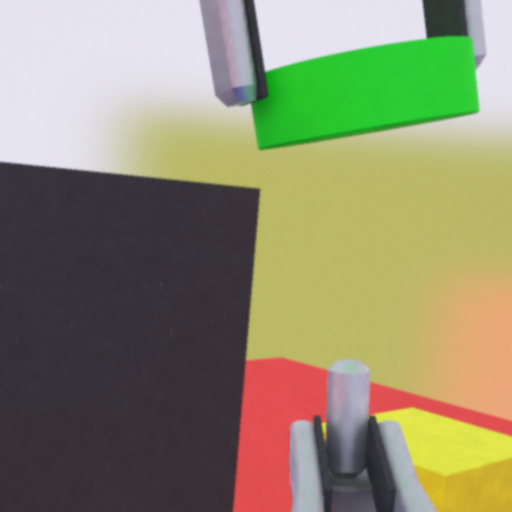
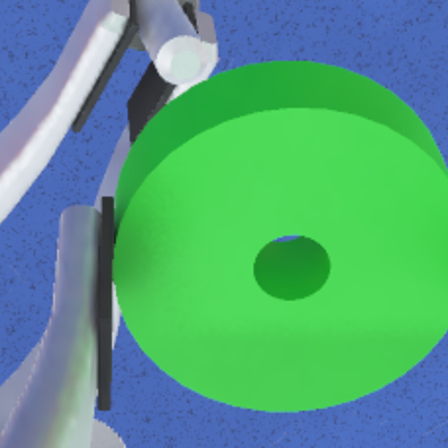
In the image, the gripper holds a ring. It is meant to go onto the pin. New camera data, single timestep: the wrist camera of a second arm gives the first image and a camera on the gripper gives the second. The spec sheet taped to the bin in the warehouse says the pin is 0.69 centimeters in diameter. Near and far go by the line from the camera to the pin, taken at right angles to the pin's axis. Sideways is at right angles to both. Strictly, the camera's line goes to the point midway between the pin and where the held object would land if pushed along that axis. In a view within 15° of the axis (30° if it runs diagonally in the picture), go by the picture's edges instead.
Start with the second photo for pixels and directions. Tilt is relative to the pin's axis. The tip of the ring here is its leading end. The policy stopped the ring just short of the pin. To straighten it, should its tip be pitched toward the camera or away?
Its tip should be pitched toward the camera.

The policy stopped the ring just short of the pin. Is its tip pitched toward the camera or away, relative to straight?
Its tip is pitched away from the camera.

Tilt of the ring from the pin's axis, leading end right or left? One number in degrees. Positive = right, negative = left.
10.1

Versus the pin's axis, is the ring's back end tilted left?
Yes

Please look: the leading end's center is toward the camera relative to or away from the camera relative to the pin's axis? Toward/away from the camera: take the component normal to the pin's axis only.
Away

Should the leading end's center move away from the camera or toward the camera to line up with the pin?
Toward

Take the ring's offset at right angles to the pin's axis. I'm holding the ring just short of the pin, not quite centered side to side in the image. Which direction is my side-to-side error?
Rightward.

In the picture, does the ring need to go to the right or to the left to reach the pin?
It needs to go to the left.

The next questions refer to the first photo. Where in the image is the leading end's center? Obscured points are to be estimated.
(366, 132)

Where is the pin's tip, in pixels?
(349, 361)

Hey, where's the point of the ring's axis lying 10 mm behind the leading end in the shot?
(357, 67)

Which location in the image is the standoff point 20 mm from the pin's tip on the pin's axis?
(354, 239)

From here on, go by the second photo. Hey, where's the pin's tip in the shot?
(185, 65)

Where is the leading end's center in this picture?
(280, 210)

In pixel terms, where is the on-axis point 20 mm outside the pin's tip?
(226, 137)

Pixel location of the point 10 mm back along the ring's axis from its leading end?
(291, 263)

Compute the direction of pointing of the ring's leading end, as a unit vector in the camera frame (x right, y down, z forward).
[0.00, -0.42, 0.91]

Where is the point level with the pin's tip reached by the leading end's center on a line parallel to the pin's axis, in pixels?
(195, 64)

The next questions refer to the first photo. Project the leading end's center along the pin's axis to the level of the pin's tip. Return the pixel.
(356, 360)
